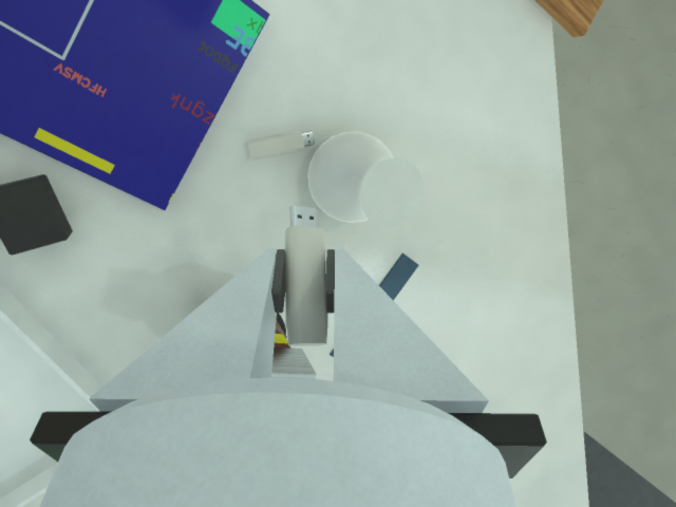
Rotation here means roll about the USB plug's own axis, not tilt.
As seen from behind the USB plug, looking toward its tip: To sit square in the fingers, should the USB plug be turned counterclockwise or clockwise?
Counterclockwise
